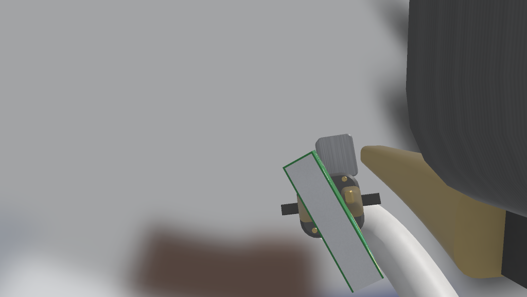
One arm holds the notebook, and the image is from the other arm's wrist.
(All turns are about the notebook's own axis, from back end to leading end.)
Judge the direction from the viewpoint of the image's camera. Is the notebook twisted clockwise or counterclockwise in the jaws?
counterclockwise

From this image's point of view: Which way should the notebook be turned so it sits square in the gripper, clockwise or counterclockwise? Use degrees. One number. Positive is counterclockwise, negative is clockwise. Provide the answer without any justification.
-21

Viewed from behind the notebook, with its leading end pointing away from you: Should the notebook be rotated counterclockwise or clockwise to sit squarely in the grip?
counterclockwise
